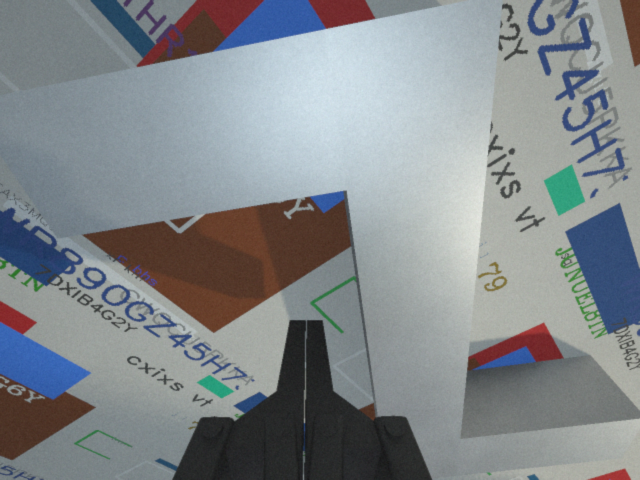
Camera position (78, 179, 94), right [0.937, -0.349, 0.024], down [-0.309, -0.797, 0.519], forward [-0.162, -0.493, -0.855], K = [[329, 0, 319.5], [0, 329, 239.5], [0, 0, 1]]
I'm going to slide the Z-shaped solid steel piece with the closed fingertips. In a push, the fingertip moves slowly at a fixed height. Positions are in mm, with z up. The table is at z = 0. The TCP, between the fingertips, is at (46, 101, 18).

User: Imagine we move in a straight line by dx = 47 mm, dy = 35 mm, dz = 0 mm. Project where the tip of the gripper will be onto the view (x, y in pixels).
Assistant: (427, 201)

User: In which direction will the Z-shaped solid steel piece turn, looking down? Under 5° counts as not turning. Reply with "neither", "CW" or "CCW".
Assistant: CW

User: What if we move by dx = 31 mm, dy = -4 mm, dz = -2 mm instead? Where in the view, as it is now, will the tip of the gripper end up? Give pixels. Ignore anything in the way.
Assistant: (398, 316)
